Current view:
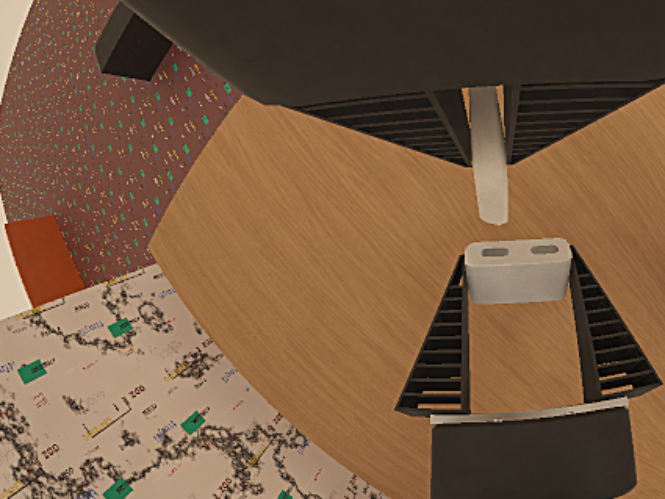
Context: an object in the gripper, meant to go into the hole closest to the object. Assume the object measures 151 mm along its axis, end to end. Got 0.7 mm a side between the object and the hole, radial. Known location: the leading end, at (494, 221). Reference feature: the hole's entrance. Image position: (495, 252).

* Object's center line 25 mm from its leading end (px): (491, 193)
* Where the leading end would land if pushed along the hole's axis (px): (496, 257)
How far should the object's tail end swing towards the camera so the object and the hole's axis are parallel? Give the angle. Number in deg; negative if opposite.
-18
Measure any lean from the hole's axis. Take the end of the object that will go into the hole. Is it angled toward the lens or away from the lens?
Away from the lens
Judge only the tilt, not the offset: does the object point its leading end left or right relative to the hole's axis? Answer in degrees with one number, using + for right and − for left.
1
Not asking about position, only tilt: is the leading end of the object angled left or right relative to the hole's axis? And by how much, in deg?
1° right
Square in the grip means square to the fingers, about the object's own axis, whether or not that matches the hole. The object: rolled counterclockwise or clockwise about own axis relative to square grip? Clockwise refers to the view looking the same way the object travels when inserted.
Clockwise
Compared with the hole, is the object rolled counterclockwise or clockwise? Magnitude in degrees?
17° clockwise
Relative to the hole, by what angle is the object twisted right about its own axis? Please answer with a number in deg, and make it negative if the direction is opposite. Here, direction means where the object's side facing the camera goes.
-17
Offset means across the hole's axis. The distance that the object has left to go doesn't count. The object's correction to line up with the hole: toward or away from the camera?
Away
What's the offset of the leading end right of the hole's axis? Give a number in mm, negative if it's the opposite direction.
0.5
